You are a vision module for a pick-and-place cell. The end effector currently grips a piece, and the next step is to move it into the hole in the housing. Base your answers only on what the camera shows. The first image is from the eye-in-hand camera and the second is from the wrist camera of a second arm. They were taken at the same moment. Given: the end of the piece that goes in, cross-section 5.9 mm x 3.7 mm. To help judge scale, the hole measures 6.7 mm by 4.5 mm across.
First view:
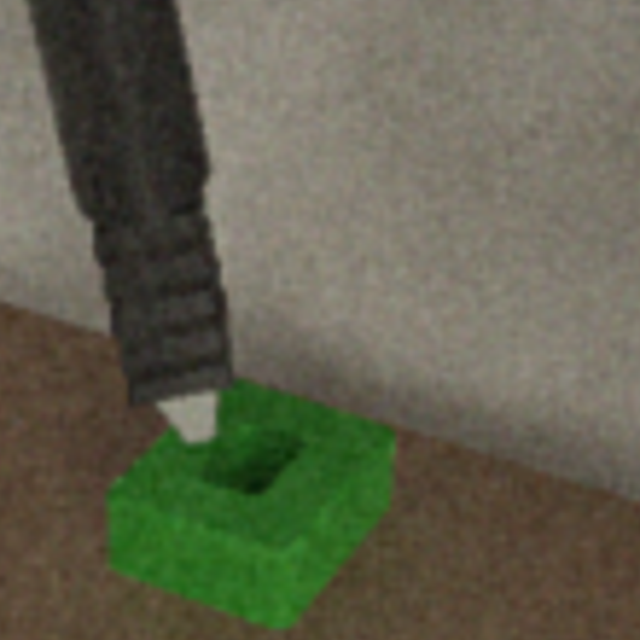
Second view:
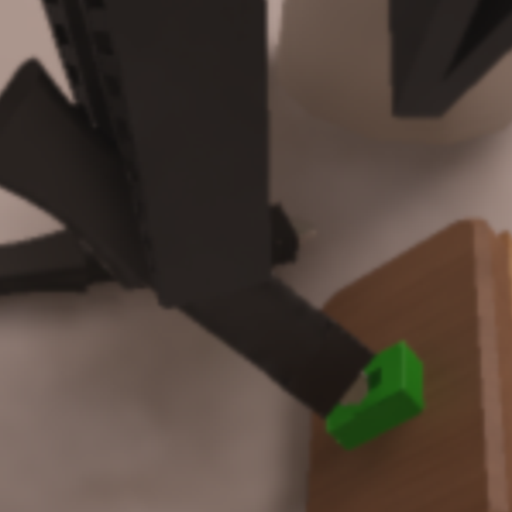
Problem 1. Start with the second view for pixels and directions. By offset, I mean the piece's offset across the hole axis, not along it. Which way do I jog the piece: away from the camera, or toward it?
away
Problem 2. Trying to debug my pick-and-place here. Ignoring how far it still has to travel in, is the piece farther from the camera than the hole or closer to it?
Closer
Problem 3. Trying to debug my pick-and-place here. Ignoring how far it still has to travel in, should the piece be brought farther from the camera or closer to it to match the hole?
Farther
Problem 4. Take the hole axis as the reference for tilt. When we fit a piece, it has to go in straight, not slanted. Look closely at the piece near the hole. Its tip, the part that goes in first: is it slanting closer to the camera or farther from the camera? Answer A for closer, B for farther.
B
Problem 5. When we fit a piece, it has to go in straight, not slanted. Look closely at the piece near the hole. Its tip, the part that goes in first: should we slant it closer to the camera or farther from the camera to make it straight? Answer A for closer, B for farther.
A
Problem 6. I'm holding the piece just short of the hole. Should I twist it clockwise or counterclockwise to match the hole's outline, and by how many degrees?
Clockwise, 32.0 degrees.
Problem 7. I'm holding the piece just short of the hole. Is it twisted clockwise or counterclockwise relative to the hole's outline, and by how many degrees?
Counterclockwise, 32.0 degrees.
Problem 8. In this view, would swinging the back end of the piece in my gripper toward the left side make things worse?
Yes
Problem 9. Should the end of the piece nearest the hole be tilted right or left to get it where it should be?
left
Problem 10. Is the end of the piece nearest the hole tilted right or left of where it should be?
right
